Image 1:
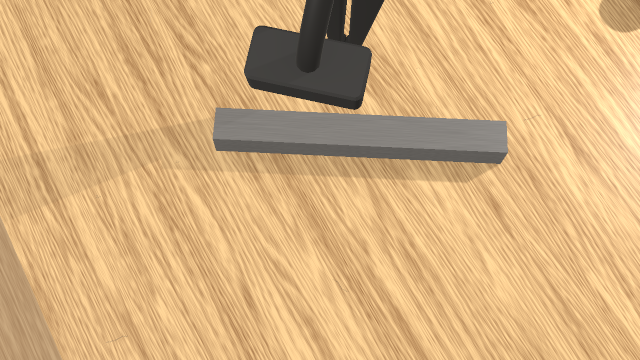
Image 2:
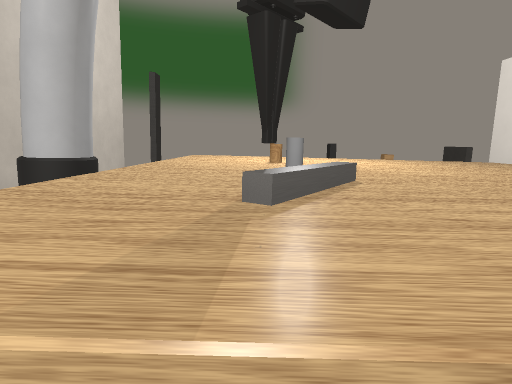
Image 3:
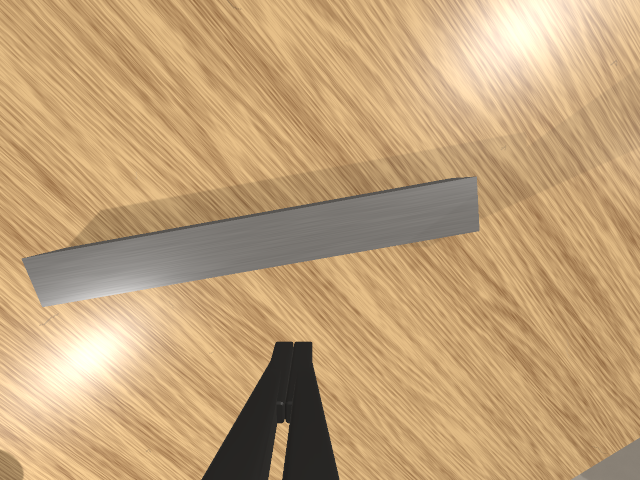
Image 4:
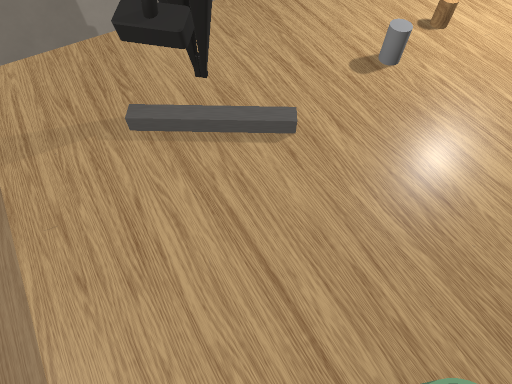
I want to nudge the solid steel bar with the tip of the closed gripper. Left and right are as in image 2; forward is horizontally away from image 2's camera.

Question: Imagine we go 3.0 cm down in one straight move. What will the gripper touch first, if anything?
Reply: Nothing
